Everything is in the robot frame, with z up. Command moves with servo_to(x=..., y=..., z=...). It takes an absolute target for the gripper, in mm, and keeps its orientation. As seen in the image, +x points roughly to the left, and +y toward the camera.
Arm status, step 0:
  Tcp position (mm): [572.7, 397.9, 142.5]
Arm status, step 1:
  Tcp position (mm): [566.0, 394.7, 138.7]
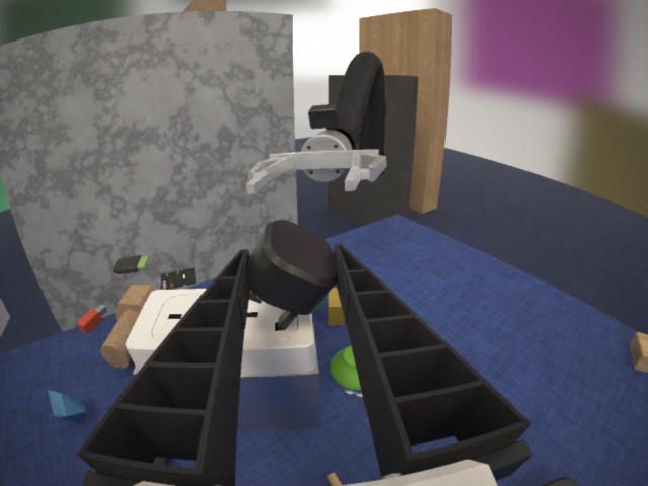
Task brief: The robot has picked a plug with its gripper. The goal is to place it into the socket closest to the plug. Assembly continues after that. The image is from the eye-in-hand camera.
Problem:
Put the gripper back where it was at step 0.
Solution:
servo_to(x=572.7, y=397.9, z=142.5)
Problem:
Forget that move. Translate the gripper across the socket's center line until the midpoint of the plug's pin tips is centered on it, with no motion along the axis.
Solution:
servo_to(x=569.0, y=391.8, z=138.7)
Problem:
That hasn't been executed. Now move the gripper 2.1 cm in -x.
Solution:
servo_to(x=545.0, y=394.7, z=138.7)
